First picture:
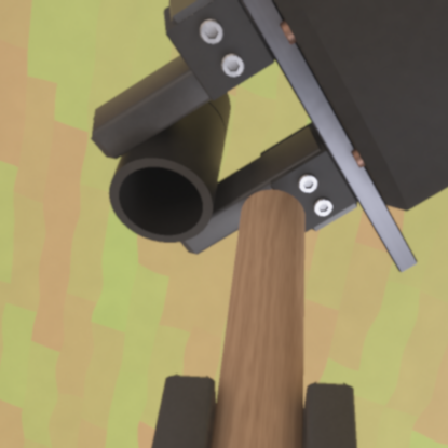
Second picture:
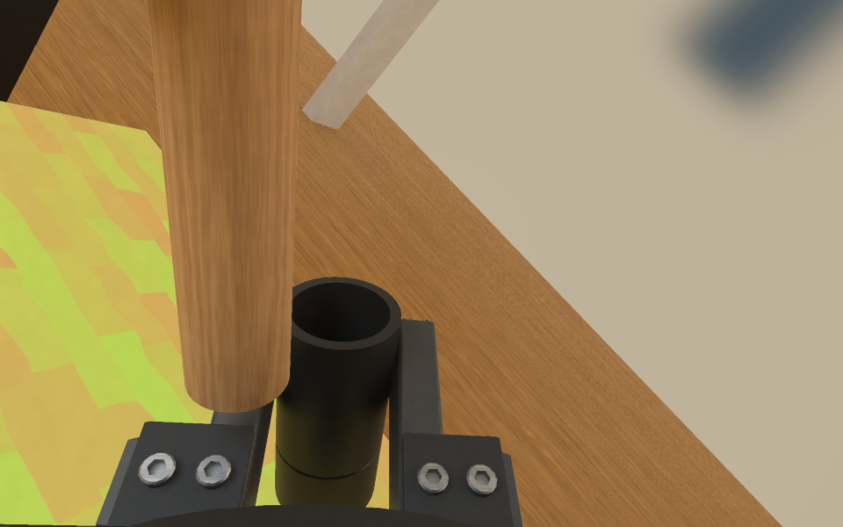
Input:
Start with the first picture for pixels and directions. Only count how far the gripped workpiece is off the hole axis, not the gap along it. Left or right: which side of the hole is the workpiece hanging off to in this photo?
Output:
right
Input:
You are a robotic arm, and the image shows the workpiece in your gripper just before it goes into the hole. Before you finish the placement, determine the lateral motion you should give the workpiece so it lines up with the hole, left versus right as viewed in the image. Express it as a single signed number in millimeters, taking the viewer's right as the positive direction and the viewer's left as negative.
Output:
-26 mm
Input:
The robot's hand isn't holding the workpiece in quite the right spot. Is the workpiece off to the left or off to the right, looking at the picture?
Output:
It's off to the right.
